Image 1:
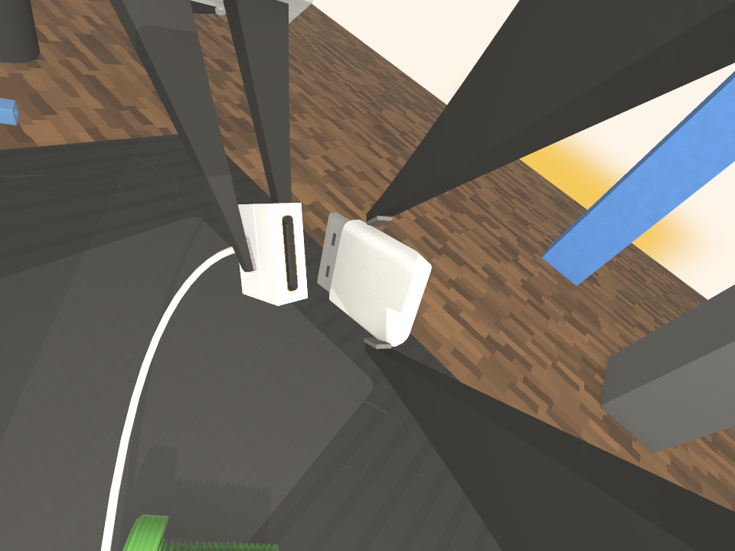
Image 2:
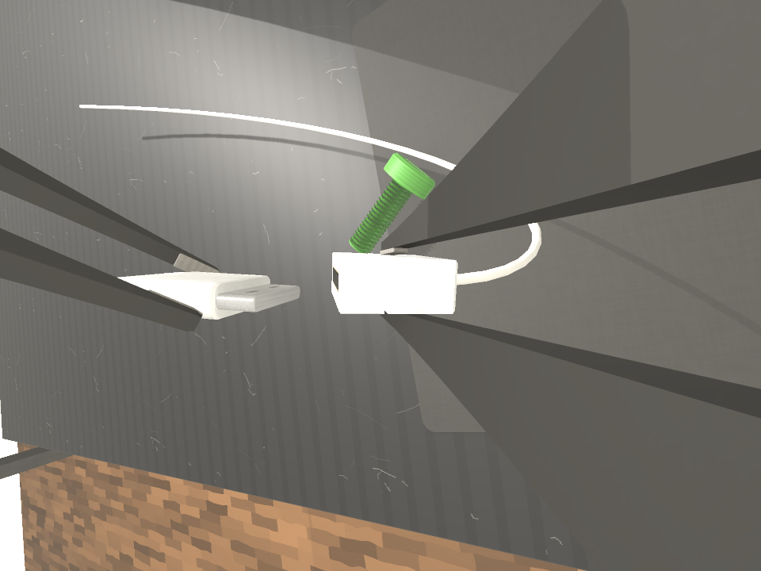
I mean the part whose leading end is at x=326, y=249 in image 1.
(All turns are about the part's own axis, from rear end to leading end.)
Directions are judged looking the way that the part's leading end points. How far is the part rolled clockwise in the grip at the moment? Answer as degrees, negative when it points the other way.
-13
